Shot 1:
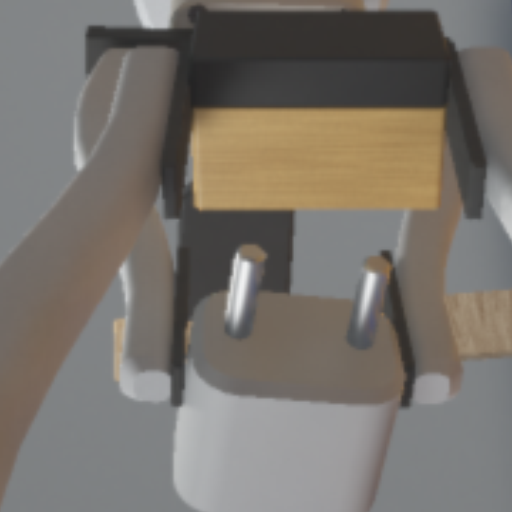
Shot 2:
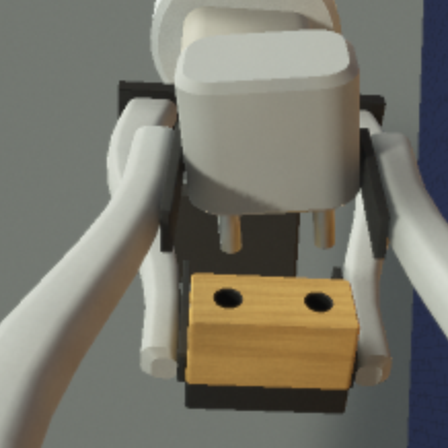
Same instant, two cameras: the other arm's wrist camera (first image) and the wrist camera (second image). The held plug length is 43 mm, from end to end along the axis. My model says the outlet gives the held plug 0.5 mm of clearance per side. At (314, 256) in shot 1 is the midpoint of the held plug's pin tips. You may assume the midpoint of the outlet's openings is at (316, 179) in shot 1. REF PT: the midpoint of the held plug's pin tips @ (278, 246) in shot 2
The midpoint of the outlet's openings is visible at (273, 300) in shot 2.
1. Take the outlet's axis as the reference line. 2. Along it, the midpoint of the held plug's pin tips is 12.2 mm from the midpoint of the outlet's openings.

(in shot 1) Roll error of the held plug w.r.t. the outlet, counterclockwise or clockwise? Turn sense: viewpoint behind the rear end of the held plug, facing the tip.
clockwise
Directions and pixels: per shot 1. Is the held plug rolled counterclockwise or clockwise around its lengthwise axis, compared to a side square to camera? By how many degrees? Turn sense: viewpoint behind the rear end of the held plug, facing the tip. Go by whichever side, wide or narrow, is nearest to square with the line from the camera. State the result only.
clockwise, 11 degrees
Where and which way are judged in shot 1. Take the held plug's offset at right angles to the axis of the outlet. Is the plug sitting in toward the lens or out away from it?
in
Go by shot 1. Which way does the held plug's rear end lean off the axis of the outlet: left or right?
left
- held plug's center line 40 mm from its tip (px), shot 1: (275, 454)
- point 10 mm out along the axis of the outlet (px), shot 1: (315, 235)
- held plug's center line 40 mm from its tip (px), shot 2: (266, 69)
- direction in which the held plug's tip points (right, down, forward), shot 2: [0.07, 0.89, 0.44]
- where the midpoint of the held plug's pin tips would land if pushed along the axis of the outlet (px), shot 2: (272, 293)
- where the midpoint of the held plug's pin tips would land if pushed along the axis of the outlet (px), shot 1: (315, 187)
